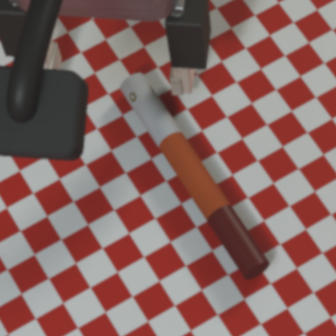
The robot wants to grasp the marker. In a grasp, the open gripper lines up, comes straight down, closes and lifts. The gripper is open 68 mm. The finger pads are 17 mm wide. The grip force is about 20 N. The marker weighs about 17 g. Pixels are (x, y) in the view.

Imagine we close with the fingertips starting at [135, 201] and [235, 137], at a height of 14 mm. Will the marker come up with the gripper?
No.
